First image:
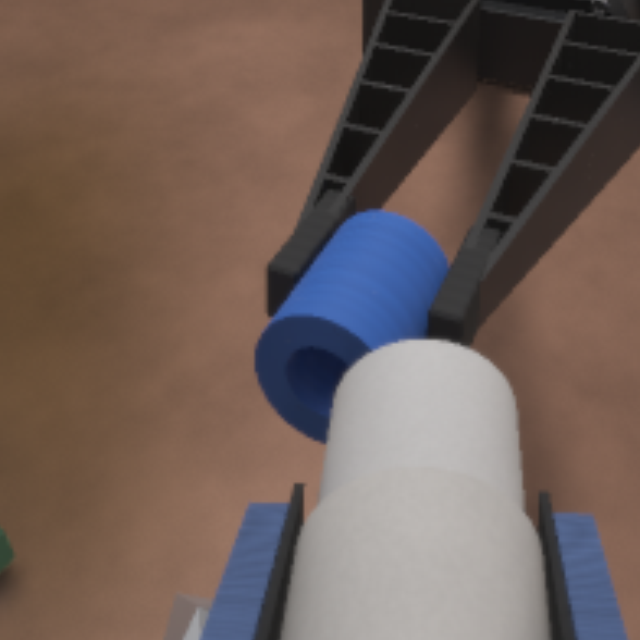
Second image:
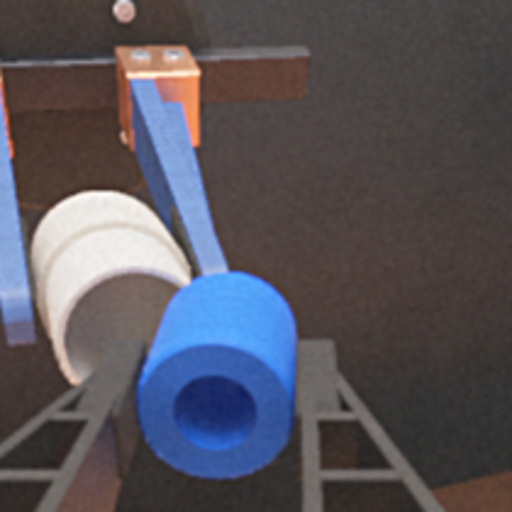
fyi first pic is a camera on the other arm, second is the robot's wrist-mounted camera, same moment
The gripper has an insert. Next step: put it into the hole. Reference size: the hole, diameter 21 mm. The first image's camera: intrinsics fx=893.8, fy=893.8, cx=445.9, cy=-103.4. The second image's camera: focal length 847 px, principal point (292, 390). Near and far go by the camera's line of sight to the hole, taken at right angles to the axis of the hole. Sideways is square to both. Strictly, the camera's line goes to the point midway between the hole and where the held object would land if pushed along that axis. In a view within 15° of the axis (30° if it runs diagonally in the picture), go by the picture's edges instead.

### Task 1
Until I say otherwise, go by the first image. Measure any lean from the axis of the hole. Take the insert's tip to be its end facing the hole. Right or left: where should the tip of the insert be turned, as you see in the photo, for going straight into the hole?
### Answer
right
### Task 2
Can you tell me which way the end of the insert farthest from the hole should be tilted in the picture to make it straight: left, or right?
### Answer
Left
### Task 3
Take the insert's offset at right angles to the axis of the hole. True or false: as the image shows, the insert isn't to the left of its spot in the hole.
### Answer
False
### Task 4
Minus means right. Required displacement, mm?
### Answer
-14 mm
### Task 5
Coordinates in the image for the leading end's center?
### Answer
(322, 381)
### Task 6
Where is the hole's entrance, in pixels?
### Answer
(424, 412)
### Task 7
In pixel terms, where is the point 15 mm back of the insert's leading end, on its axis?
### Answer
(367, 306)
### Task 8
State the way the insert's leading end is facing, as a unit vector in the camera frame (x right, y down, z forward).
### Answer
[-0.32, 0.24, -0.92]
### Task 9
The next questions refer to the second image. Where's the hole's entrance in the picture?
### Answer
(134, 338)
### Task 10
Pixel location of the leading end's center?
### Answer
(228, 336)
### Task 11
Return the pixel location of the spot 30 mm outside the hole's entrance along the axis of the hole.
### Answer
(171, 428)
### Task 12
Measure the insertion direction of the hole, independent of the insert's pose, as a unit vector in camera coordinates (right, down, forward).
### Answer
[-0.31, -0.42, 0.85]
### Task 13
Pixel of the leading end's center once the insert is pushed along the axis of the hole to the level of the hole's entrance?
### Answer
(222, 326)
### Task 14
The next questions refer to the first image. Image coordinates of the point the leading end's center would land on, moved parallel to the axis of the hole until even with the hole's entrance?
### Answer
(317, 407)
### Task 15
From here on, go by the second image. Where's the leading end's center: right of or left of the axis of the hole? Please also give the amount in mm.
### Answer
13 mm right
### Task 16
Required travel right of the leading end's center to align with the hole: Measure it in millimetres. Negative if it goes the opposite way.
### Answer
-13
